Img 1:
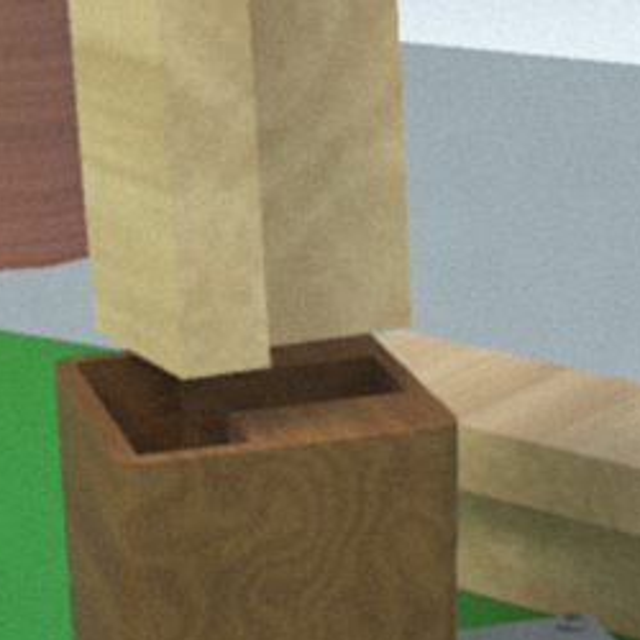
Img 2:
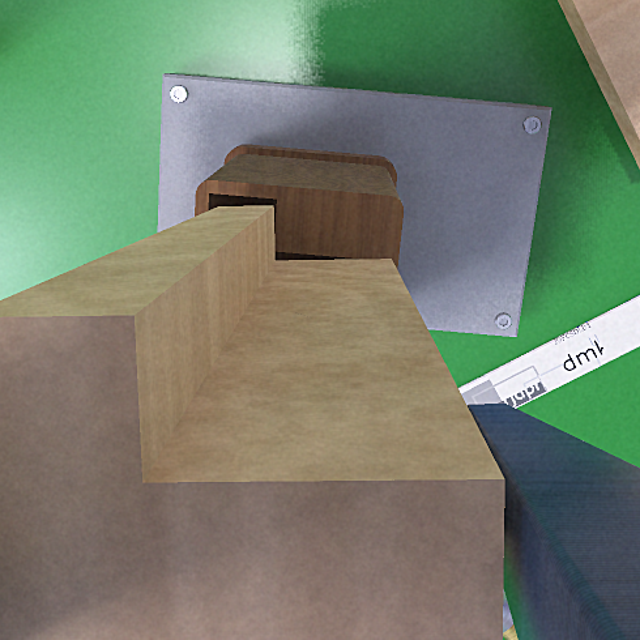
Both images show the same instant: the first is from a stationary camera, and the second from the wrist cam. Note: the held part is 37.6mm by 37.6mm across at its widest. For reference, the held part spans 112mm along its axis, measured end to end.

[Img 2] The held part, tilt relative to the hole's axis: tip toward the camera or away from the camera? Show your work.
Tip at x=306, y=290
50 mm back along its center line: x=292, y=348
If it were straight, that would be at x=290, y=382
The difference has a component of 33.2 px toward the camera
At about 6.02 px/mm, that's 33.2 / 6.02 = 5.5 mm
Its back end leans asin(5.5 / 50) = 6° that way, so its tip points away from the camera
=> Away
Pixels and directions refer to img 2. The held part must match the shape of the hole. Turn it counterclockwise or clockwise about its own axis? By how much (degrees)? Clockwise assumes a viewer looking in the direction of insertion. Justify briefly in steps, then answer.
Across its tip, its midline runs from x=221, y=291 to x=391, y=289
Matched to the hole, that would run from x=221, y=282 to x=391, y=297
So it's rolled about 6° counterclockwise
=> Clockwise, 6 deg
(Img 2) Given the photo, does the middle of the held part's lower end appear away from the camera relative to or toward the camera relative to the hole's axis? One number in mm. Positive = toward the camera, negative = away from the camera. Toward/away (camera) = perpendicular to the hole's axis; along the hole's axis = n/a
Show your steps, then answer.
Img 2: tip at x=306, y=290, hole at x=293, y=288
Img 1: tip at x=266, y=336, hole at x=248, y=390
Let g be the gap along the axis, d the offset away from img 2's camera, and s the offset to the right in img 2
s ≈ 3.1 mm
In img 2 it looks -0.3 mm out along the axis: 0.29 g + 0.96 d - 0.03 s = -0.3
In img 1 it looks 7.3 mm out along the axis: 0.95 g - 0.32 d + 0.04 s = 7.3
Solving: g = 6.8 mm, d = -2.3 mm
=> 2.3
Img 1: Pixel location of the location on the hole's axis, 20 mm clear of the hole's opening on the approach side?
x=243, y=248
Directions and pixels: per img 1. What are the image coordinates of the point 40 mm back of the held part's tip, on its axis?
x=248, y=37
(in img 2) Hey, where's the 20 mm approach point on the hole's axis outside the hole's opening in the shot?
x=286, y=316
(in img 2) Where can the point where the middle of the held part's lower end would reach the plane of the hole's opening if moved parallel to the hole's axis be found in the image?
x=308, y=281
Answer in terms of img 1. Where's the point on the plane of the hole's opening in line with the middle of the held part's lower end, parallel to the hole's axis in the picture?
x=268, y=383
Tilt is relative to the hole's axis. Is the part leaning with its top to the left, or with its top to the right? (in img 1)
Top to the left
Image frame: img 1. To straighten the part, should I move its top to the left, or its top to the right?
Top to the right
